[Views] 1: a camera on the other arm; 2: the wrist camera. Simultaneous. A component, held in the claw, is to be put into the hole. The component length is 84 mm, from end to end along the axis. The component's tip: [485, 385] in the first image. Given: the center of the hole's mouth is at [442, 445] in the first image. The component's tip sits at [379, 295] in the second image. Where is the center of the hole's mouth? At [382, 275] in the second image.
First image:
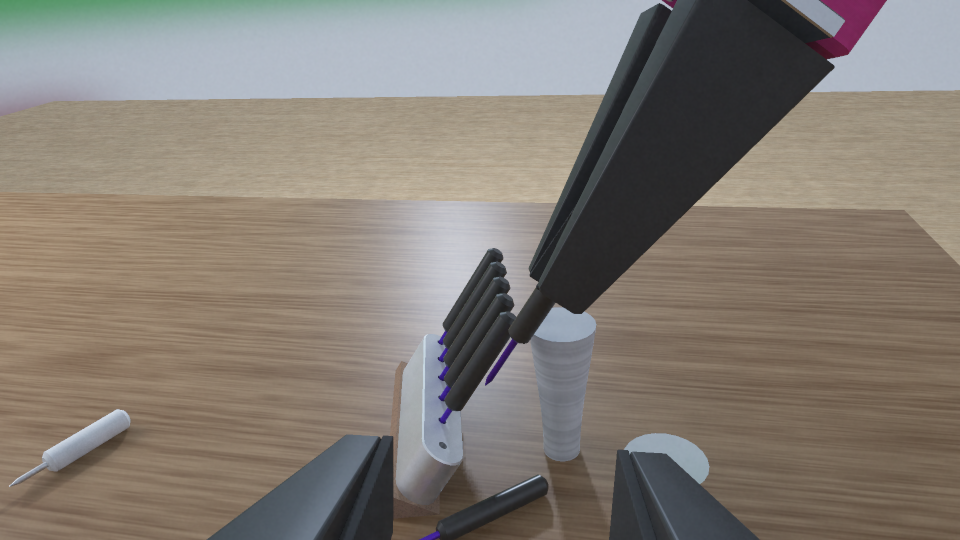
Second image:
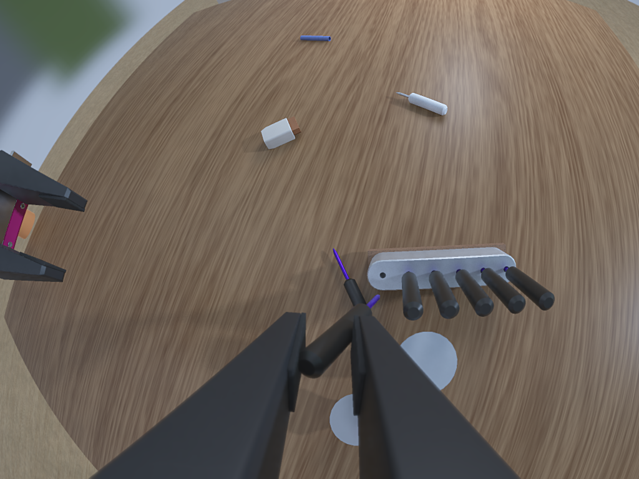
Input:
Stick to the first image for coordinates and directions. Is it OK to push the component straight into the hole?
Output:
No. Swing the component's tail end 11.9° away from the camera, pivoting on its tip. Shift the component 0.7 mm left. Then slide it straight in.
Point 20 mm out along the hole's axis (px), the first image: [464, 412]
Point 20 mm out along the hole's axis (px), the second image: [381, 284]
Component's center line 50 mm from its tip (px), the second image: [347, 328]
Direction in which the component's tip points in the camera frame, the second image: [0.43, -0.09, 0.90]
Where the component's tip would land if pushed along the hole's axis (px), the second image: [382, 276]
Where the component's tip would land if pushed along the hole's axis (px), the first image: [444, 446]
